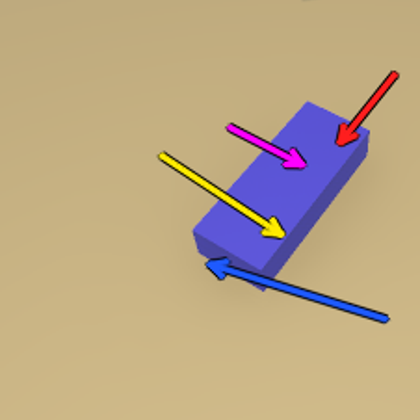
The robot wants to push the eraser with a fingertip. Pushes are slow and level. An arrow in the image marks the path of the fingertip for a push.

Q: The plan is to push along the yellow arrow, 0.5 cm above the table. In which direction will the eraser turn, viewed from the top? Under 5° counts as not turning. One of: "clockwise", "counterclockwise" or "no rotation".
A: counterclockwise

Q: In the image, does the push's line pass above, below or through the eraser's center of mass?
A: Below it

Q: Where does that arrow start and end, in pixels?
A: From (162, 156) to (280, 234)
